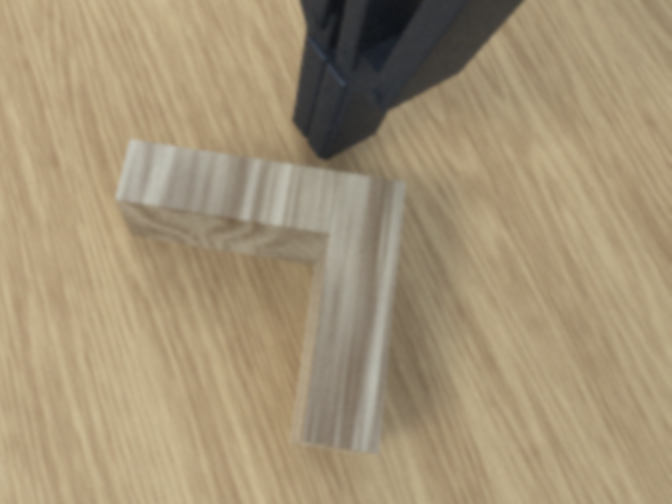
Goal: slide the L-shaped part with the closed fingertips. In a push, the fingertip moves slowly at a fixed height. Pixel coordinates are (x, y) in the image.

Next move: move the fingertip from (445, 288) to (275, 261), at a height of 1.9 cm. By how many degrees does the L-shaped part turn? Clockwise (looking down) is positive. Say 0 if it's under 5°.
0
